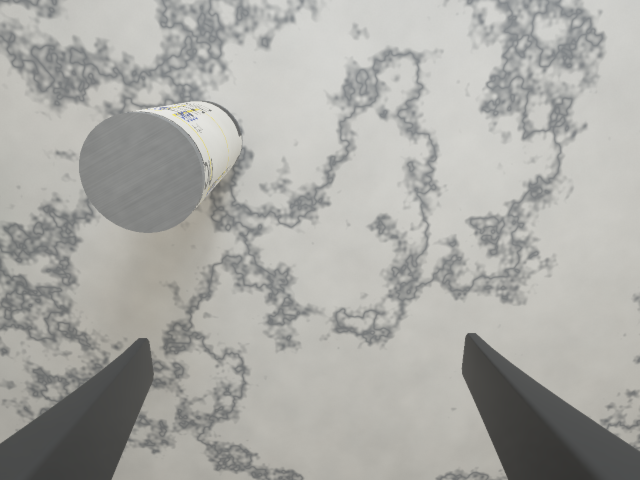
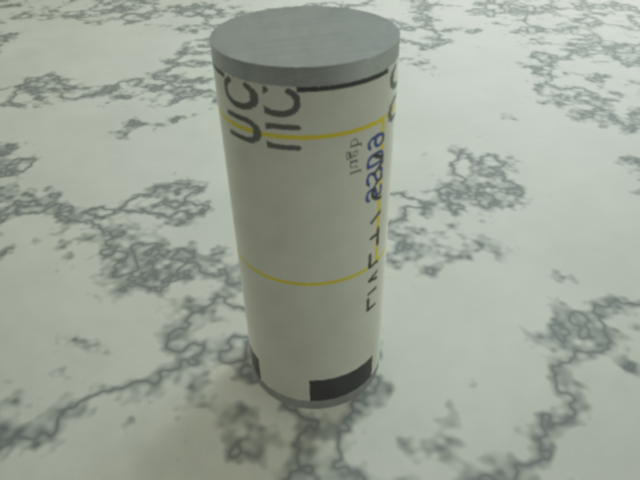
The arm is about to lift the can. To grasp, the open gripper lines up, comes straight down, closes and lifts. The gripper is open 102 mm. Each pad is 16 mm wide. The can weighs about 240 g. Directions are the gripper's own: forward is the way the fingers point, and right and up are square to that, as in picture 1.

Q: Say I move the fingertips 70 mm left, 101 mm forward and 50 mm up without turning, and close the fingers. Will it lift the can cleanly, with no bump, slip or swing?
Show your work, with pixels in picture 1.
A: Open fingertips: (61, 157) and (268, 156)
Their height above the table: 103 mm
Way in: clear.
The fingers overlap it by 31 mm from their tips.
Width at the pads: 52 mm
Once gripped, the pads press on it head-on.
Weight: about 240 g
Center of mass: (181, 152), 3 mm horizontally from the middle of where it's gripped
The pads can hold that.
Answer: Yes

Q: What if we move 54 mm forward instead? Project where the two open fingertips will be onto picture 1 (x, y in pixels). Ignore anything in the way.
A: (191, 287) and (423, 284)

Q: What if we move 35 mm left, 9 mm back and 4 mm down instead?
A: (29, 385) and (361, 379)

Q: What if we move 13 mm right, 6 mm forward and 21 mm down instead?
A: (200, 397) and (487, 392)
